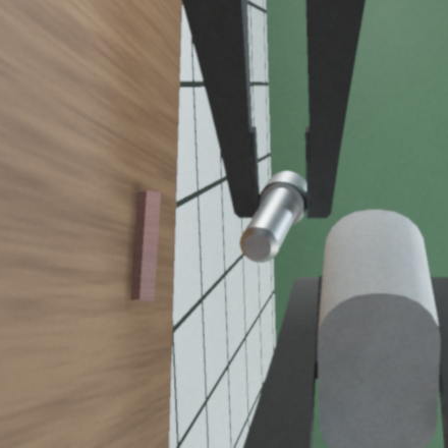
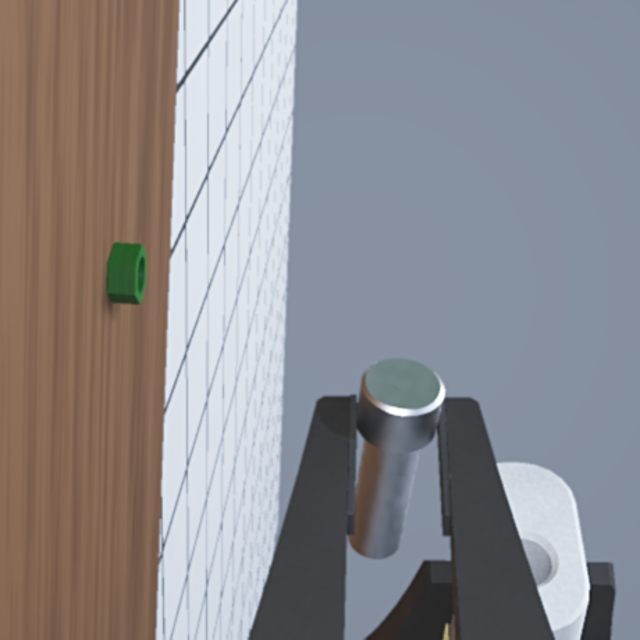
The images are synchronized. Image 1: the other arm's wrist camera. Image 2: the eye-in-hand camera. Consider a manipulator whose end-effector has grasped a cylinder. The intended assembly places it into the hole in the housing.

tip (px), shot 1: (257, 247)
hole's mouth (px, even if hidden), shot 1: (373, 267)
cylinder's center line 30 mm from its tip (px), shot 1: (286, 196)
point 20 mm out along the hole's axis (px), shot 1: (371, 224)
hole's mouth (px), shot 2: (522, 558)
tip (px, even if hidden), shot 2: (373, 543)
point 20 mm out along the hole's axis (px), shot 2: (535, 472)
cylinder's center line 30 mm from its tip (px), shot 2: (401, 394)
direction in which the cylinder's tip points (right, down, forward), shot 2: [-0.12, 0.79, 0.60]
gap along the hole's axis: 5.5 mm
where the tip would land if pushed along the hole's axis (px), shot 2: (373, 565)
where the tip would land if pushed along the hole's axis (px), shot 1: (254, 259)

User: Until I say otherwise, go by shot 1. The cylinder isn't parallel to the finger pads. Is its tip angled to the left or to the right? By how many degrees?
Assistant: left, 7 degrees

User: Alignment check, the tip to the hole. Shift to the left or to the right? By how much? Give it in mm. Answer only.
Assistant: right, 22.8 mm

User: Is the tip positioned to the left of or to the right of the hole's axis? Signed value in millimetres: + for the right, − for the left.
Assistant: -22.8

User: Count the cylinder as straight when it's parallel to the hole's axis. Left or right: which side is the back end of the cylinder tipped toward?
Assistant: Right

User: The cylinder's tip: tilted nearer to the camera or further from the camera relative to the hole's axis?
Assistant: nearer

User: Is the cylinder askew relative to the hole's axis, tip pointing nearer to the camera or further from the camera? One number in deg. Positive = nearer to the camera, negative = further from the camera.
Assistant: 2
